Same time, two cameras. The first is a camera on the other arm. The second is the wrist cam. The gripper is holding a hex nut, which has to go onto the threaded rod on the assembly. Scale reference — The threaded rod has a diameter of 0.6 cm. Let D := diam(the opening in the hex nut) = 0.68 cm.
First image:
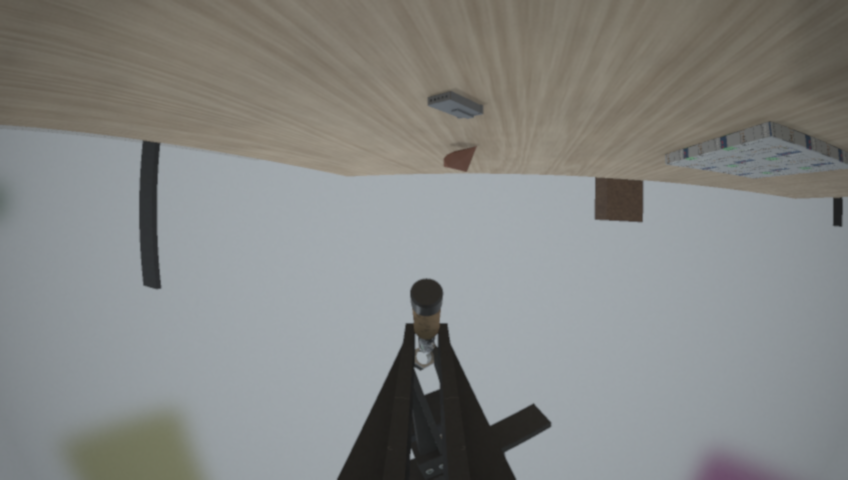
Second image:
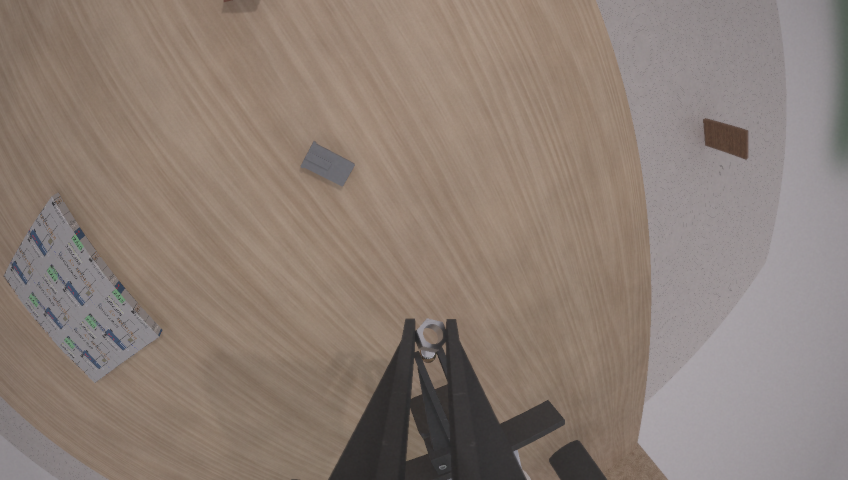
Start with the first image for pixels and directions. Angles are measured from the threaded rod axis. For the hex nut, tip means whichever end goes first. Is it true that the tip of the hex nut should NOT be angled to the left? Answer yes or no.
no
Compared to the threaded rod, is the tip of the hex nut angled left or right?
Right.
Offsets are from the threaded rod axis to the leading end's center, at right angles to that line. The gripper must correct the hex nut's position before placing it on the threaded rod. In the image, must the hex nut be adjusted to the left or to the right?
To the right
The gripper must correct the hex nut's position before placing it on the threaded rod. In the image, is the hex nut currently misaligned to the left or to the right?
To the left
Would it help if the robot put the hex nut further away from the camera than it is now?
No
